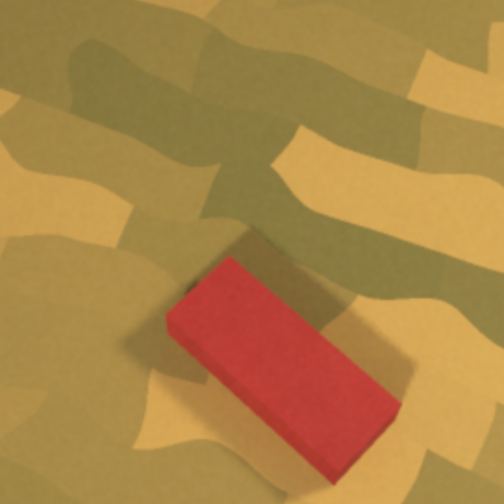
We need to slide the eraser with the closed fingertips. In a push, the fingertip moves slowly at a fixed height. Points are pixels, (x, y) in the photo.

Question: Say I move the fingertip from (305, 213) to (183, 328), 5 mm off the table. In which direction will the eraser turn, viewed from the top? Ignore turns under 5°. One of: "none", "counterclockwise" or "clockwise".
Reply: counterclockwise
